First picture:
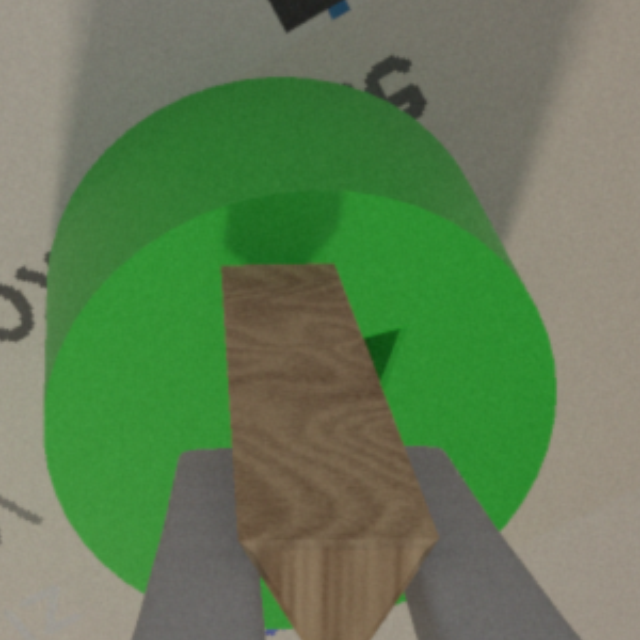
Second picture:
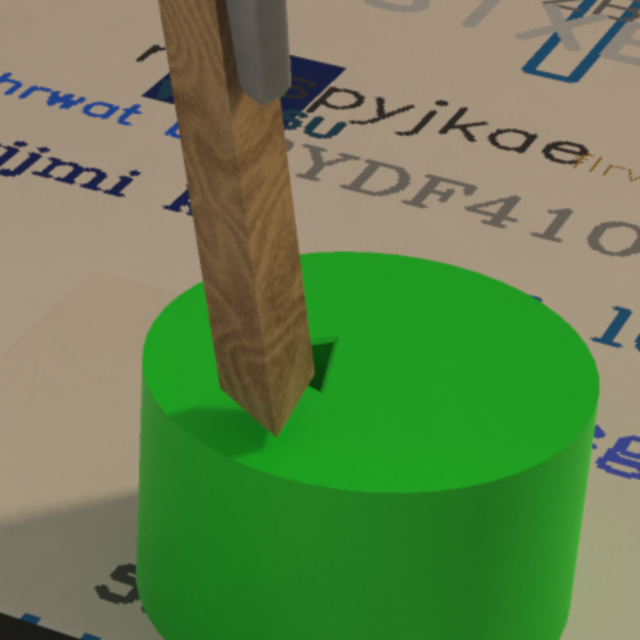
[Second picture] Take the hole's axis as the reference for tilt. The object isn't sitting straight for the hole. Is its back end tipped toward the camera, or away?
Toward
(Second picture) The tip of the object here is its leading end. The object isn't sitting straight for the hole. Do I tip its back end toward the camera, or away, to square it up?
Away
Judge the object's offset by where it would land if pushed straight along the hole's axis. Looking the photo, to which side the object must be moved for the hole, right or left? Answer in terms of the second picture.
Right
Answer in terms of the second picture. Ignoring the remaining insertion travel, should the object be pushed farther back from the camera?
Yes.
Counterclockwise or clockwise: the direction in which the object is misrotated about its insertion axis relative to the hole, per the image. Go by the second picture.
clockwise
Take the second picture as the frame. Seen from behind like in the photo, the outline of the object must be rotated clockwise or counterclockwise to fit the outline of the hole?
counterclockwise
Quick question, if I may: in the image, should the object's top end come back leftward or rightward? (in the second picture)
It should come back 8.2° rightward.
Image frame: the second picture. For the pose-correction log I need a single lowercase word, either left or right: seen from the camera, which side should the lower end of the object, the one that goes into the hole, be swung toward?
left
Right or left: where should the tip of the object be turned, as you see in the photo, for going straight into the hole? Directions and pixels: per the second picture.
left
